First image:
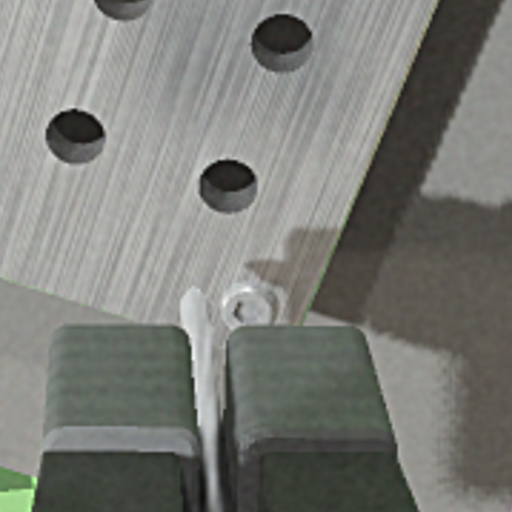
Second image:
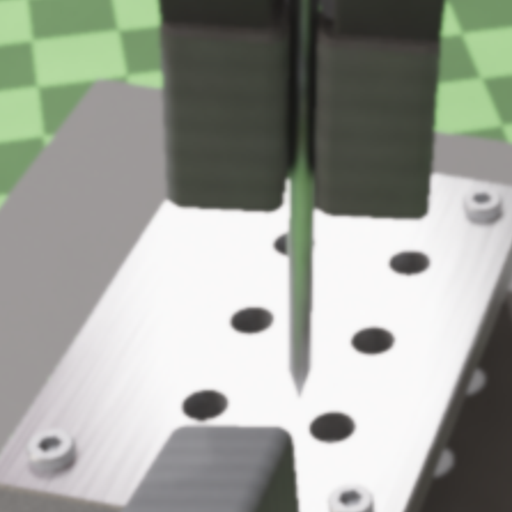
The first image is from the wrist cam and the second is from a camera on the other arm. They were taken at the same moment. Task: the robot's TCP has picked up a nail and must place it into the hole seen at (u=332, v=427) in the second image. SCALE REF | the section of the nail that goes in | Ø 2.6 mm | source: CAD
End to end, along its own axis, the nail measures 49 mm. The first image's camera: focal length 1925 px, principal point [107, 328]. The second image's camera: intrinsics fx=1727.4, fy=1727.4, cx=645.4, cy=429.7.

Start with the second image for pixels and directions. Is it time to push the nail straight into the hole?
No. Swing the nail's tail end 6.1° left and 4.9° closer to the camera, pivoting on its tip. Move the nail 3.0 mm right and 5.0 mm farther from the camera. Then slide it straight in.
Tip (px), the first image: [193, 287]
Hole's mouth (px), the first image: [228, 186]
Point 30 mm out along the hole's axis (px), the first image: [209, 355]
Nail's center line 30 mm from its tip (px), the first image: [208, 448]
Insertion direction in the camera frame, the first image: [0.10, -0.49, 0.87]
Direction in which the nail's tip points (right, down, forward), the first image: [0.00, -0.41, 0.91]
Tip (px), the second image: [299, 398]
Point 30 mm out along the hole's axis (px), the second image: [307, 202]
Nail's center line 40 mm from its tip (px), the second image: [304, 34]
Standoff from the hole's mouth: 9.5 mm
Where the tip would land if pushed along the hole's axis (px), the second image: [307, 463]
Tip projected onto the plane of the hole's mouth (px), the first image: [199, 238]
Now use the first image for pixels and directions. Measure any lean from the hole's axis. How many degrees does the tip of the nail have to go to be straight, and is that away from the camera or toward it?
5.9°, toward the camera
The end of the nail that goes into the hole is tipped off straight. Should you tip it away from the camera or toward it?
toward
